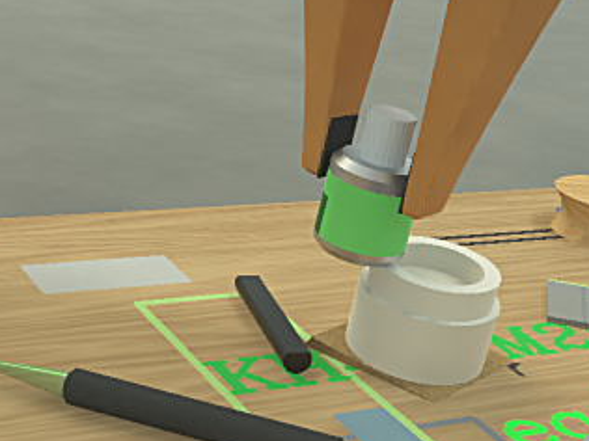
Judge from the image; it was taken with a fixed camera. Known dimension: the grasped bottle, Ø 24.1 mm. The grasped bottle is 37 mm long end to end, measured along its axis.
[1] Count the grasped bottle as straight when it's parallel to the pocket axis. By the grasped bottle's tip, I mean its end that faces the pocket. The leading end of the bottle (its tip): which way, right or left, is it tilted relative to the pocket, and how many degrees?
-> Left, 1.9°
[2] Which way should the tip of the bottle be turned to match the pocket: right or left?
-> Right
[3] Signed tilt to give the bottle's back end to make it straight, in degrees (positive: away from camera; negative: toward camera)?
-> -2.0°
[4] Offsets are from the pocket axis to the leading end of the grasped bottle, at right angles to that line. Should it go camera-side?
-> No.
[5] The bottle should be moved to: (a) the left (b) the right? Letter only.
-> b
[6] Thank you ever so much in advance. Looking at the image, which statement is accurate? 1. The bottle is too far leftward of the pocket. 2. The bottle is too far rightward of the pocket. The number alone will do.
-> 1
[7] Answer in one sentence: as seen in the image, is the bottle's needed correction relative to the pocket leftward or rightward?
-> Its needed correction is rightward.
